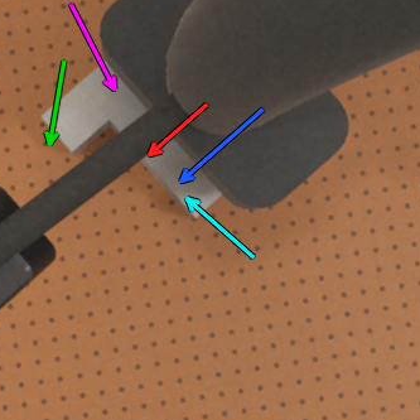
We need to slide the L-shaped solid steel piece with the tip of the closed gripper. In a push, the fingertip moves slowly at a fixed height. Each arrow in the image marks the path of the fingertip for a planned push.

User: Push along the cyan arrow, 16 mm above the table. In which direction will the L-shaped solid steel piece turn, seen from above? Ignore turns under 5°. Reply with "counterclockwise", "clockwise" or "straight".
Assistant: straight
